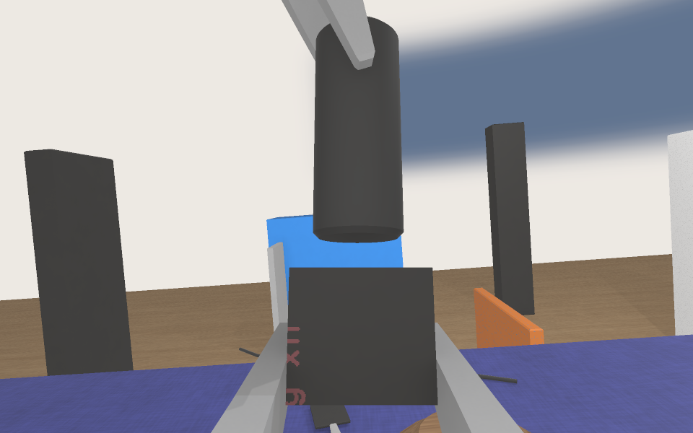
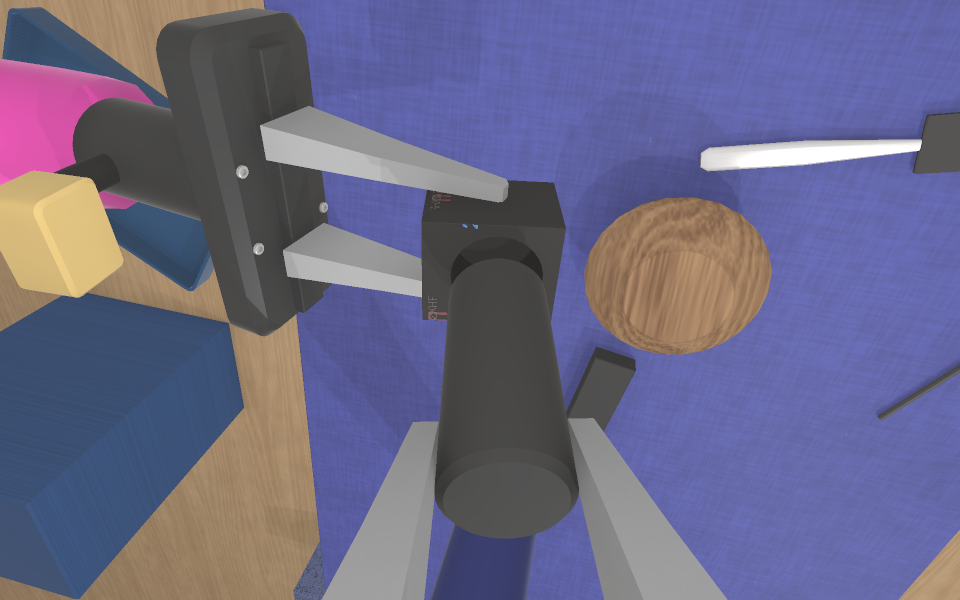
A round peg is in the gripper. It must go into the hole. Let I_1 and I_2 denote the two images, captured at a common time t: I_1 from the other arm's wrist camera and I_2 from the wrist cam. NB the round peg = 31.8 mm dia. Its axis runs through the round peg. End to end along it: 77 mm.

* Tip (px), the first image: (358, 238)
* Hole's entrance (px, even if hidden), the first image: (358, 271)
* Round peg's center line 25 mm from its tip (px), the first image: (357, 169)
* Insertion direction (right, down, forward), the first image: [0.00, 0.98, -0.18]
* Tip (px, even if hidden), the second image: (497, 296)
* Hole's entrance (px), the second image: (496, 277)
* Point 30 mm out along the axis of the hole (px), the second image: (499, 332)
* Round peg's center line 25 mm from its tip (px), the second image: (499, 345)
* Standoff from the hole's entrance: 11 mm
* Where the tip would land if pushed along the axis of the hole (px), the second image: (496, 277)
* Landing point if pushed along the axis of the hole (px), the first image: (358, 271)
